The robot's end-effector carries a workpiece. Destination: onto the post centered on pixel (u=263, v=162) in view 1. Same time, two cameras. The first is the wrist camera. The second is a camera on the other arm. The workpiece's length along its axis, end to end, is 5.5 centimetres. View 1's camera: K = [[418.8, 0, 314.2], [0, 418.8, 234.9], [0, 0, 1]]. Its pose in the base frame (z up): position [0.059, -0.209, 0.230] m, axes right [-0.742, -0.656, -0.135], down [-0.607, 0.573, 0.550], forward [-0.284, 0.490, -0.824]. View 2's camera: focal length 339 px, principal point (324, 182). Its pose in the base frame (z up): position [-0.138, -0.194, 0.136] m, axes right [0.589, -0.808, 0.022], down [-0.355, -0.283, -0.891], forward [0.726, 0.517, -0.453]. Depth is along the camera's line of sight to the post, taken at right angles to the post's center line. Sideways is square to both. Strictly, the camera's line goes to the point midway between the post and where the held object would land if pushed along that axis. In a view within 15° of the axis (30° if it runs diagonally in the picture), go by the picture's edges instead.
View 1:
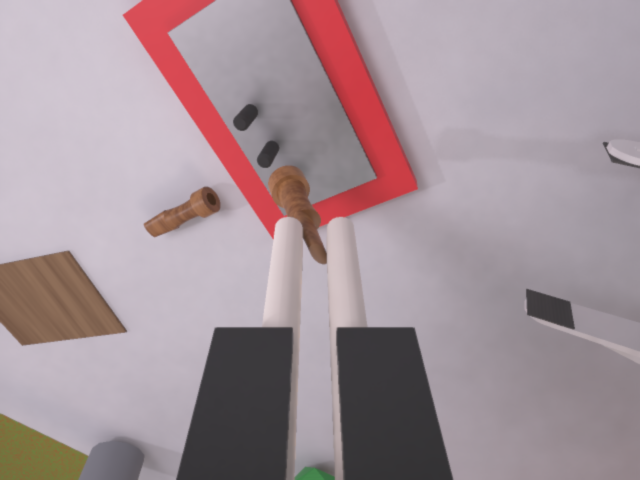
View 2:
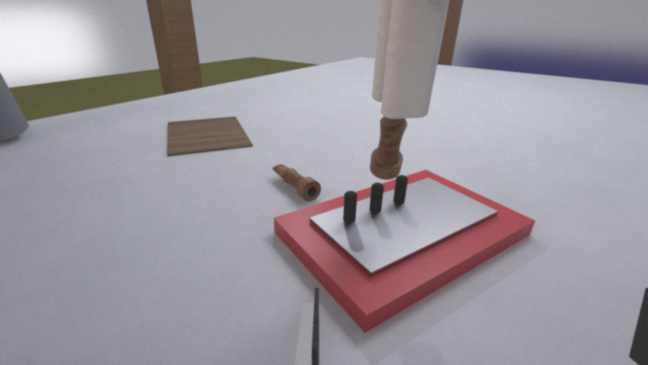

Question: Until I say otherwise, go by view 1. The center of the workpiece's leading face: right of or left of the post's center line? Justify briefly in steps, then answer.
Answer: Leading end at (286, 182), post at (263, 162)
Gap along the axis ≈ 18.2 mm
Pushed straight on, it lands at (293, 166)
Its miss has a component of 28.3 px right
Scale that way ≈ 1.99 px/mm
Offset = 28.3 / 1.99 = 14.2 mm
Final answer: Right
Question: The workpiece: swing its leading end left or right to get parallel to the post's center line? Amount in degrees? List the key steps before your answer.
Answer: Leading end at (286, 182)
50 mm back along its center line: (315, 246)
If it were straight, that would be at (261, 241)
The difference has a component of 51.2 px right
At about 2.64 px/mm, that's 51.2 / 2.64 = 19.4 mm
Its back end leans asin(19.4 / 50) = 23° that way, so its leading end points left
Final answer: Right, 23°
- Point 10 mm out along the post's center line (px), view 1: (259, 170)
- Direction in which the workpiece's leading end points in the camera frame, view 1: [-0.27, -0.59, 0.76]
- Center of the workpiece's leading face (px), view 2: (384, 168)
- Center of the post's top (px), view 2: (377, 184)
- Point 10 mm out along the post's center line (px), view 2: (379, 170)
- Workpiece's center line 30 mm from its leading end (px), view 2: (392, 129)
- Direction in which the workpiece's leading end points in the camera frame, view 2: [0.01, 0.63, 0.78]
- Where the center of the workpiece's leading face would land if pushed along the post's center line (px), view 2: (381, 195)
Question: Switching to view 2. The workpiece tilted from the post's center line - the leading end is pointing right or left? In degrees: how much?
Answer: Left, 3°
